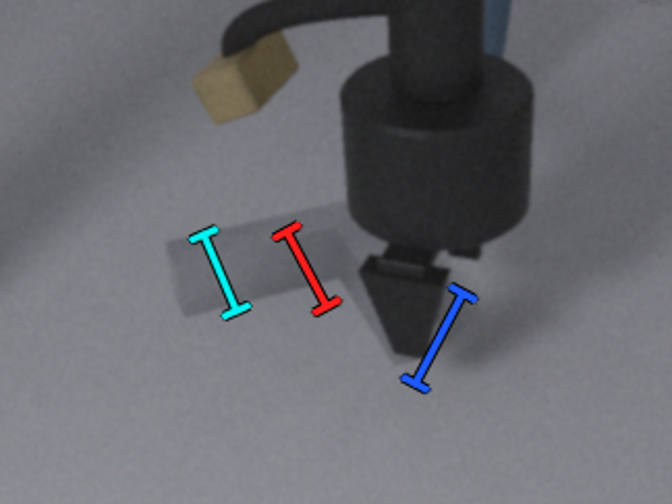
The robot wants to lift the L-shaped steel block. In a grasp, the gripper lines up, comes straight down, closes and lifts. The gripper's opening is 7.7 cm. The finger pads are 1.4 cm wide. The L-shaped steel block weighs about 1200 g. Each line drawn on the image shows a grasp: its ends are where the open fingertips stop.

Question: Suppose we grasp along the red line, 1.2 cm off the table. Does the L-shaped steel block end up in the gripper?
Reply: Yes
